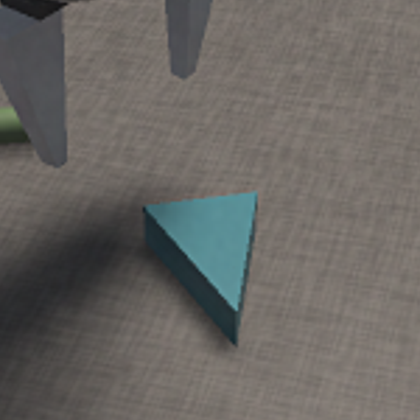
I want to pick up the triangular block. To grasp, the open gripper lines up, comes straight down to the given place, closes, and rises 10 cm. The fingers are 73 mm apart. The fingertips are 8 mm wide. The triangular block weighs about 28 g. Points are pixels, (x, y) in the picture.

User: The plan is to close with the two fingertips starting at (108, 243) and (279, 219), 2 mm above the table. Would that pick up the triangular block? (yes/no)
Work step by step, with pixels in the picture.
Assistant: Way in: clear.
The fingers overlap it by 16 mm from their tips.
Width at the pads: 47 mm
Once gripped, the pads press on it head-on.
Weight: about 28 g
Center of mass: (212, 252), 23 mm horizontally from the middle of where it's gripped
The pads can hold that.
Answer: yes
